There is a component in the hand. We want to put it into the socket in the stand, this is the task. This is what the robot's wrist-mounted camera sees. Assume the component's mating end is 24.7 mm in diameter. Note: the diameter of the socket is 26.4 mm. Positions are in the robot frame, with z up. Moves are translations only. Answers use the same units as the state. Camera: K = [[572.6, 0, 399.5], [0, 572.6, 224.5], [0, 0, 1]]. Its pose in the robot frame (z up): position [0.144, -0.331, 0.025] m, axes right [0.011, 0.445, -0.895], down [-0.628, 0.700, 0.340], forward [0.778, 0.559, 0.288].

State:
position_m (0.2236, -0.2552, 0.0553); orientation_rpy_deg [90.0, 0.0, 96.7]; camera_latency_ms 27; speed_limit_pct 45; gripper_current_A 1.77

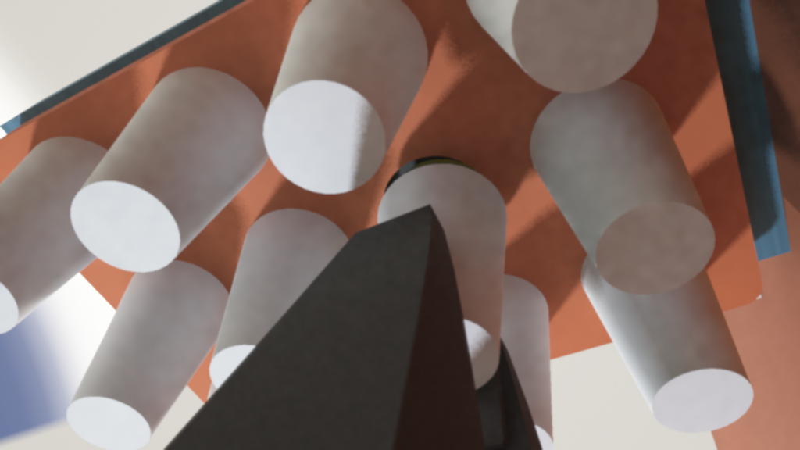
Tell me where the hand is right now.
(0.2236, -0.2552, 0.0553)
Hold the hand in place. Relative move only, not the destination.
(0.0000, 0.0000, 0.0000)
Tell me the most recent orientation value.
[90.0, 0.0, 96.7]
